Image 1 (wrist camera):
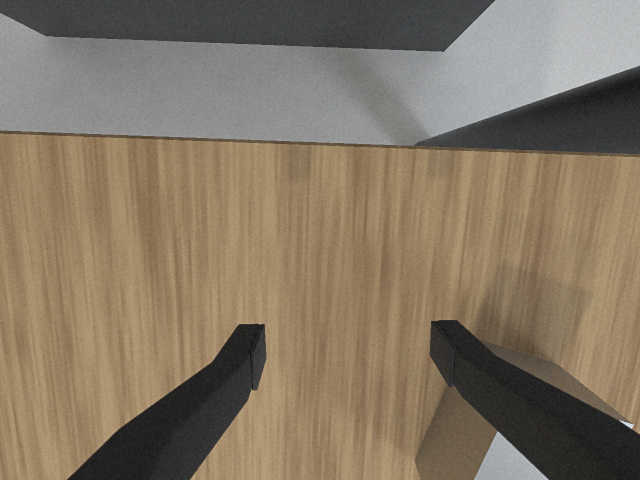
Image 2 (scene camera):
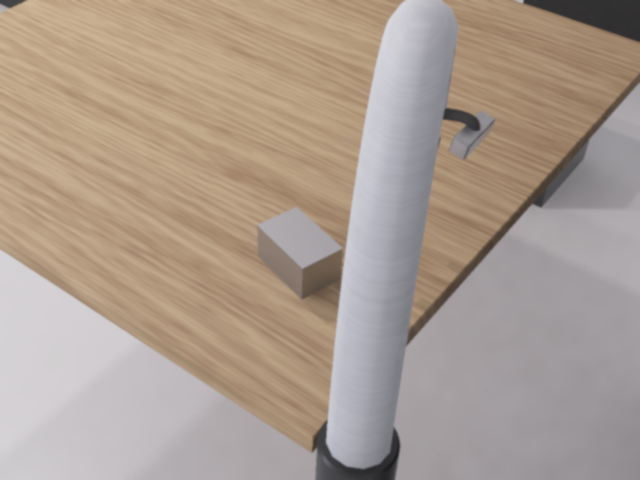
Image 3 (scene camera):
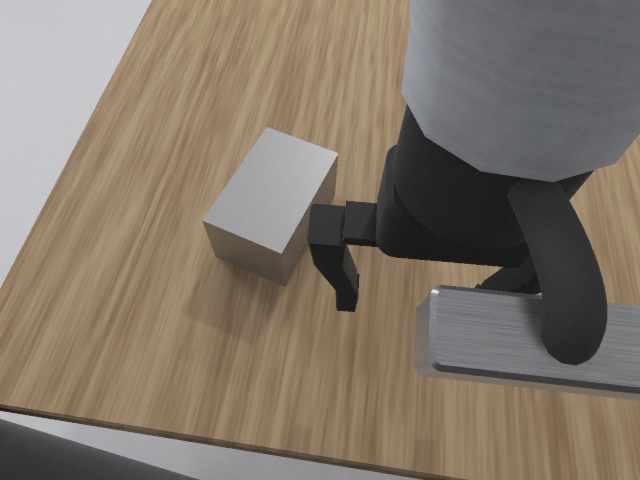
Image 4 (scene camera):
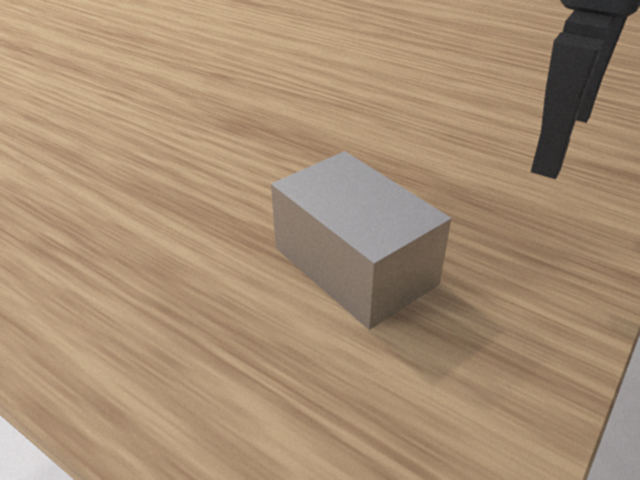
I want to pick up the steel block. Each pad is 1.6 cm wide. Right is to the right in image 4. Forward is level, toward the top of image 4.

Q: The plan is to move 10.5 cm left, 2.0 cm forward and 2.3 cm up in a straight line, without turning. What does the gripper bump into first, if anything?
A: Nothing
